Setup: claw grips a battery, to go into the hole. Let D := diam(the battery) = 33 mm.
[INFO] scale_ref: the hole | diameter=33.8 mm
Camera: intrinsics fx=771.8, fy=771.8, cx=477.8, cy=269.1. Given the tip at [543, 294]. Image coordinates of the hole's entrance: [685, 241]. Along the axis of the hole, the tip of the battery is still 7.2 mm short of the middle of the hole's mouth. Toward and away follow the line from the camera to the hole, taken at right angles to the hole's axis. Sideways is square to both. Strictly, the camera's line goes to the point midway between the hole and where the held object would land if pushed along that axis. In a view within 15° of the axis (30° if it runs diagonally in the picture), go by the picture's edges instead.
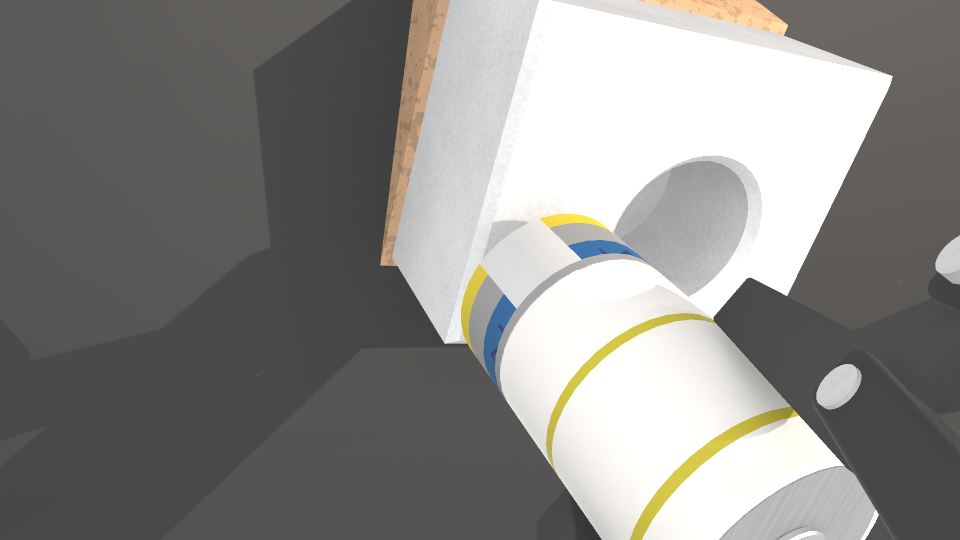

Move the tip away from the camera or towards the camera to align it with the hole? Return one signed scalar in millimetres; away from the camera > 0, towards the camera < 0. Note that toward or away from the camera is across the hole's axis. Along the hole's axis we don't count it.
24.9
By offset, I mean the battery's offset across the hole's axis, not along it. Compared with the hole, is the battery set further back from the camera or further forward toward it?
Further forward
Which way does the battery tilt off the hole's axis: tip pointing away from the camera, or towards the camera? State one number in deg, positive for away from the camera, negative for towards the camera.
-2
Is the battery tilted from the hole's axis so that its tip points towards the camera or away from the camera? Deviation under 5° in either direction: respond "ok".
ok
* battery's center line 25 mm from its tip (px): [619, 378]
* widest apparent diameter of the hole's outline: 168 px
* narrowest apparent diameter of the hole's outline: 113 px
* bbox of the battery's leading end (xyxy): [460, 212, 621, 367]
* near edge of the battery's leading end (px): [488, 250]
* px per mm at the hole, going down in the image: 5.0
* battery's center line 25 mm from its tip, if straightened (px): [615, 377]
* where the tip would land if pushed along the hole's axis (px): [526, 274]
